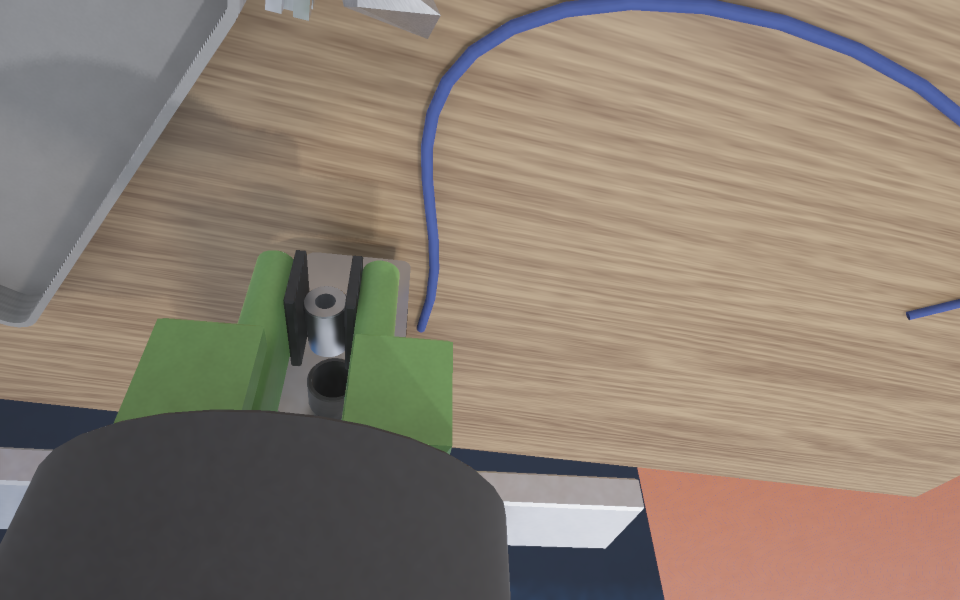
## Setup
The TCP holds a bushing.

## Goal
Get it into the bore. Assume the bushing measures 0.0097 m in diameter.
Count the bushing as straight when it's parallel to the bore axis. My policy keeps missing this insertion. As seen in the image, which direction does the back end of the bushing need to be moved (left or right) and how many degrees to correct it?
Right, 2 degrees
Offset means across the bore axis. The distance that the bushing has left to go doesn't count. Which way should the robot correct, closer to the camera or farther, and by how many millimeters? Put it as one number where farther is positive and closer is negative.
+3 mm
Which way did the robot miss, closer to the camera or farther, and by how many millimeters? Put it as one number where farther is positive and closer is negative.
-3 mm
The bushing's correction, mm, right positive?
1 mm
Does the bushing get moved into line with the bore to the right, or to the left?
right
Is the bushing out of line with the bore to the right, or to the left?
left
